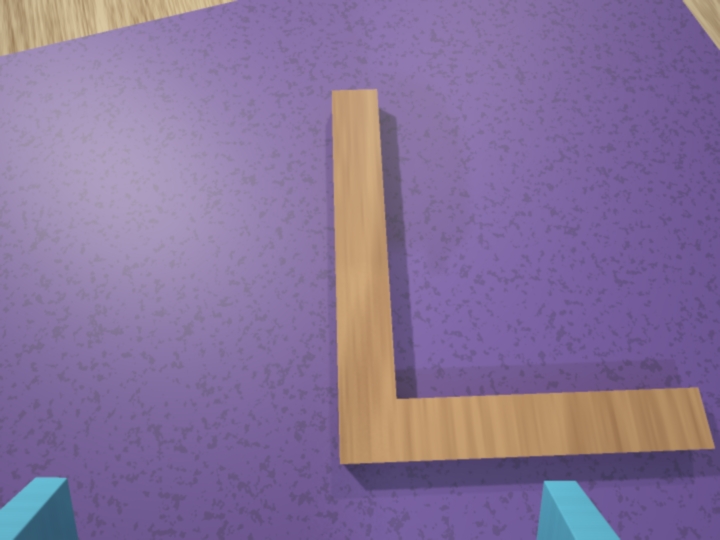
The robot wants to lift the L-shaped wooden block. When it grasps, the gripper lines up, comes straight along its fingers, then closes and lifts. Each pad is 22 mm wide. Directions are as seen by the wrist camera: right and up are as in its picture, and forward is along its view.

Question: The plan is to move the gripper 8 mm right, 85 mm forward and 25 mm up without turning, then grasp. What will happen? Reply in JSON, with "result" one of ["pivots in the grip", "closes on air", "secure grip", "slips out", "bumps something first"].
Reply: {"result": "closes on air"}
